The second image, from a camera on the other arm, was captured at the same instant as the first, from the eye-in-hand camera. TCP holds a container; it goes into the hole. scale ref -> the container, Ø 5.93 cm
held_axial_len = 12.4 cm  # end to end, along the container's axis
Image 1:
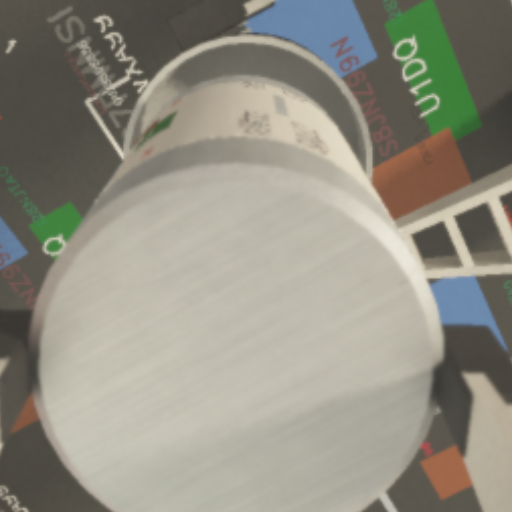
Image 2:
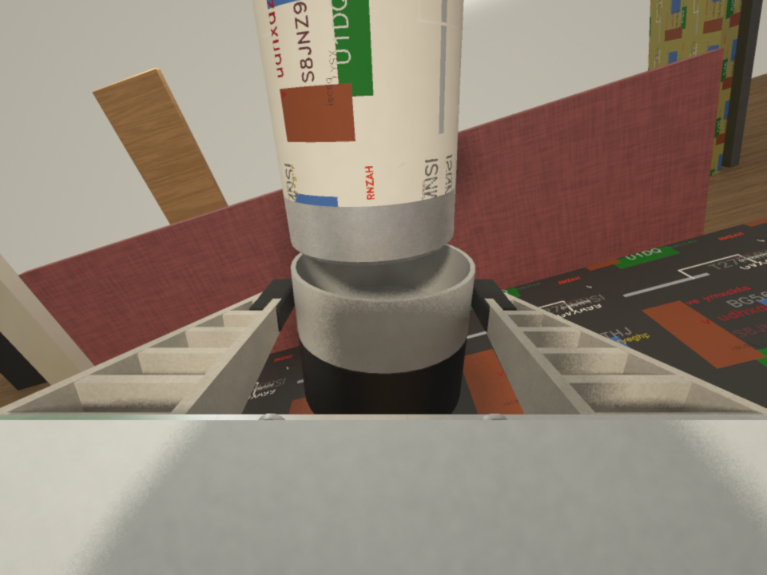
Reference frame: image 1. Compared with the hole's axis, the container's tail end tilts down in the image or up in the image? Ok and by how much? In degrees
down, 2°
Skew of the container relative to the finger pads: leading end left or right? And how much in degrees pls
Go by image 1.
0°
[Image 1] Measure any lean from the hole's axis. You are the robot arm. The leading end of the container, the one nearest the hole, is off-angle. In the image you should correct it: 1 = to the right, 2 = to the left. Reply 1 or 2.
1
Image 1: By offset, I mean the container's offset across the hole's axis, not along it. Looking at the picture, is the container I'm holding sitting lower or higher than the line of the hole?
lower
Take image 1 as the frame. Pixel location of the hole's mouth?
[247, 167]
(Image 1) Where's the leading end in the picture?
[242, 191]
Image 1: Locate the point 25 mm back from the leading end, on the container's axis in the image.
[241, 213]
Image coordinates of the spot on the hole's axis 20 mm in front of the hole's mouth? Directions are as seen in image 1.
[245, 179]
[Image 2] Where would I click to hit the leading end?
[372, 237]
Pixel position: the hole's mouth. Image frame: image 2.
[383, 260]
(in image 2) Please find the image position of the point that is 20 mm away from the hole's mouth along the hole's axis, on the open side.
[383, 207]
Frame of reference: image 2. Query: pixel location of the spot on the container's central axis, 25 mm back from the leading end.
[368, 167]
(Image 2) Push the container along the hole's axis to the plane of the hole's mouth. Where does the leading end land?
[372, 257]
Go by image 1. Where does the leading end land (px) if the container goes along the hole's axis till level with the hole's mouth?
[243, 185]
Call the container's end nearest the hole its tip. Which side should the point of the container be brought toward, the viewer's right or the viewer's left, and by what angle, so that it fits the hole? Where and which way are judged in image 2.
The viewer's left, 3°
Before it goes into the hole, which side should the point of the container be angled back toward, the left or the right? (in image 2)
It should be angled back toward the left.
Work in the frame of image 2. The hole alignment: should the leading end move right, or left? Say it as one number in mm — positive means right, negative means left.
3.9
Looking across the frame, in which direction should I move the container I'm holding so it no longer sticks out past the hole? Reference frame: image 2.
To the right.
